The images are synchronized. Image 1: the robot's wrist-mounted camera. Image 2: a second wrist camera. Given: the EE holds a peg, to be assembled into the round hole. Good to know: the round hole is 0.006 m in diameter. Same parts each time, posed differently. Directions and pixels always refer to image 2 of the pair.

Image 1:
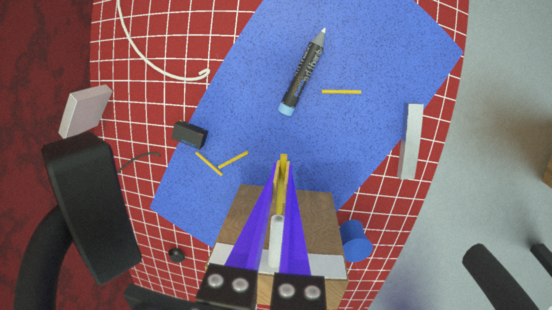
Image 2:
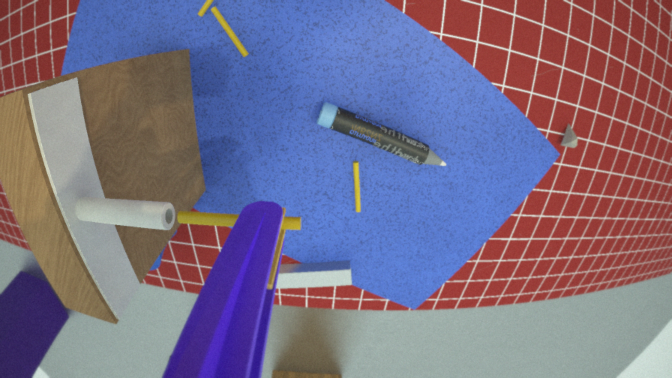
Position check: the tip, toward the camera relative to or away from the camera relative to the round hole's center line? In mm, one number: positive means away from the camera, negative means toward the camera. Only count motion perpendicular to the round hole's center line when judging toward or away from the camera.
0

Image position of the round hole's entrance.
(169, 216)

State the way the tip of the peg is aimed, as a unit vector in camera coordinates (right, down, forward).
[-1.00, -0.03, -0.01]

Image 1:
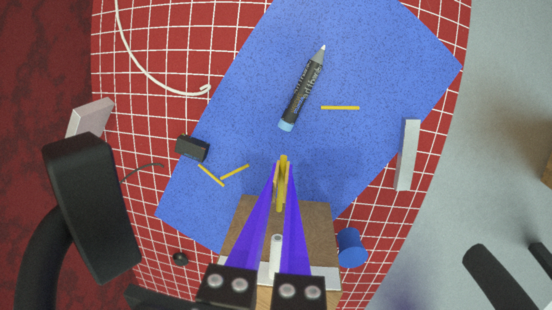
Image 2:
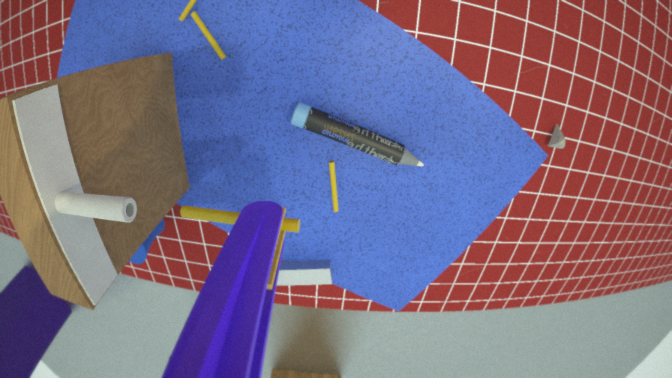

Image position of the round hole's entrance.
(129, 209)

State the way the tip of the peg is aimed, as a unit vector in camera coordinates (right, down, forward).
[-0.99, -0.09, 0.09]

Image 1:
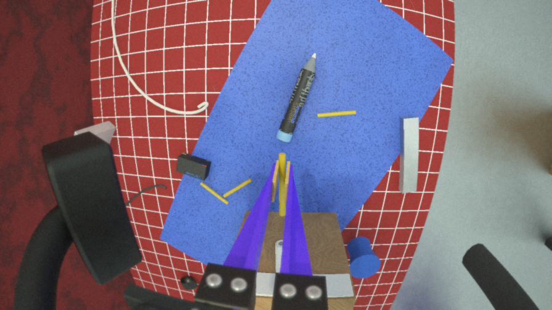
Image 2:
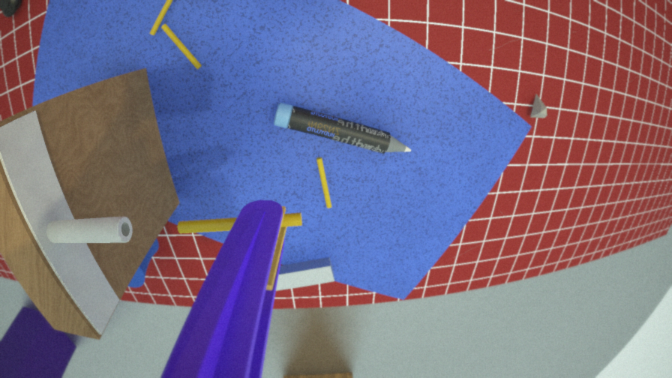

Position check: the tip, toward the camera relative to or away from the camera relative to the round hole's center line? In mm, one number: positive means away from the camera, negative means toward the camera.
0

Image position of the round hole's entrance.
(125, 229)

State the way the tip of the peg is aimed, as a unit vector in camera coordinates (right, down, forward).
[-1.00, 0.09, -0.04]

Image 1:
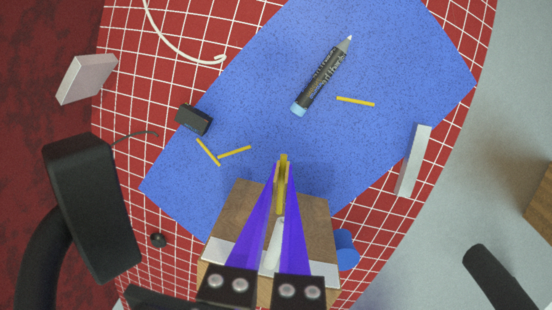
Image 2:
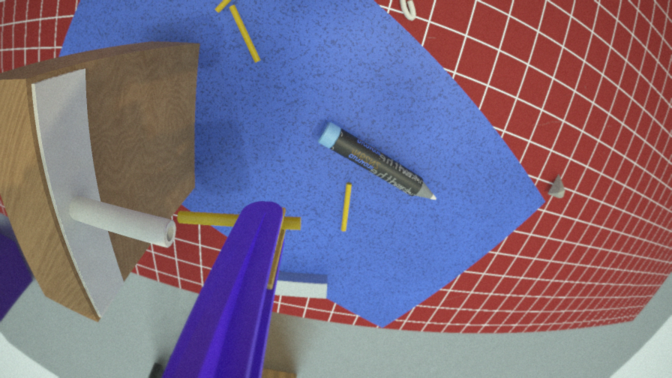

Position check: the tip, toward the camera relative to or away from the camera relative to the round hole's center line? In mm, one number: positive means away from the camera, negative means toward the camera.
1

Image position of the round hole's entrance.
(170, 233)

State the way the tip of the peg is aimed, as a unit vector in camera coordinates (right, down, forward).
[-1.00, -0.03, -0.01]

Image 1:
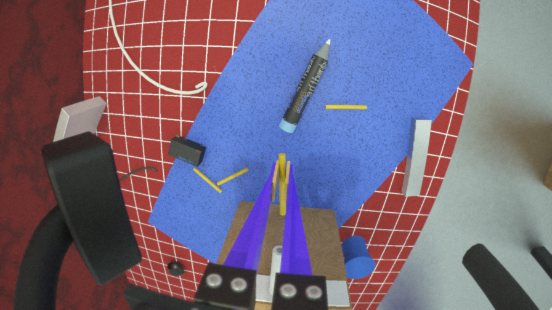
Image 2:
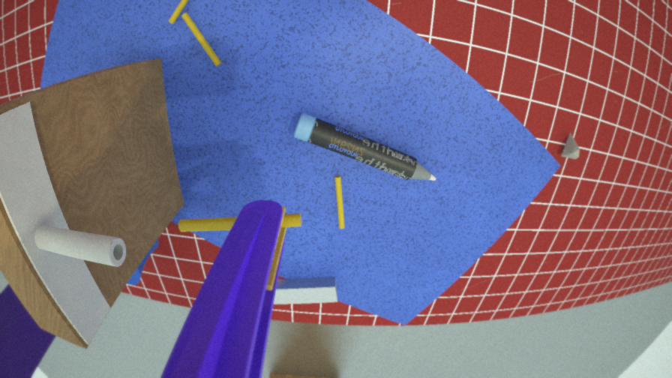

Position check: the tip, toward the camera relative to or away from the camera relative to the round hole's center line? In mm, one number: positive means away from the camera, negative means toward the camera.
14

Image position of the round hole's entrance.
(118, 252)

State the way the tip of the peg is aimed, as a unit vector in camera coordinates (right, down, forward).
[-1.00, 0.07, 0.00]
